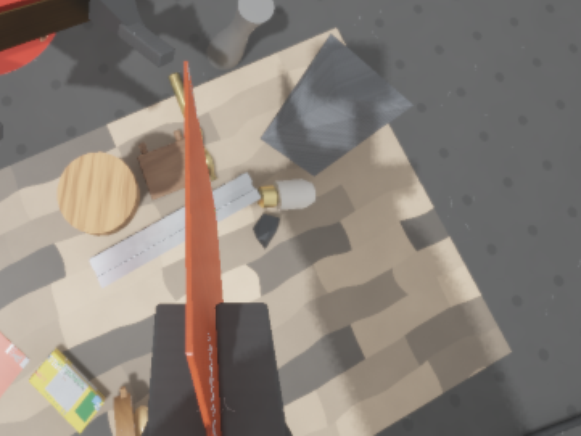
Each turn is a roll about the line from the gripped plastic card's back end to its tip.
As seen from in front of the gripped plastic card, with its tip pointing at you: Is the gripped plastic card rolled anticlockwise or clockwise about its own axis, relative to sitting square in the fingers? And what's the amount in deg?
clockwise, 7°
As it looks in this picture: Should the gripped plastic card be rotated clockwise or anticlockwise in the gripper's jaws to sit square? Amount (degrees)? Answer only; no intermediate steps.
clockwise, 7°
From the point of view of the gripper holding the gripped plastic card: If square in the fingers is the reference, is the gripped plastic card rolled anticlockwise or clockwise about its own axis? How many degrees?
anticlockwise, 7°
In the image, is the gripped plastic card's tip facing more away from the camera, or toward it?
away
